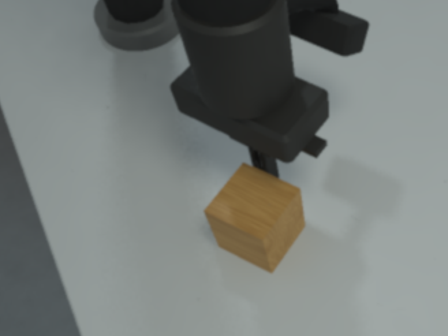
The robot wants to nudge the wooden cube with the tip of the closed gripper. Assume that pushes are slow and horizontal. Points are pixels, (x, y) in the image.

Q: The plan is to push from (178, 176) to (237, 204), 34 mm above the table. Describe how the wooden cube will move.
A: It slides along with almost no turn.
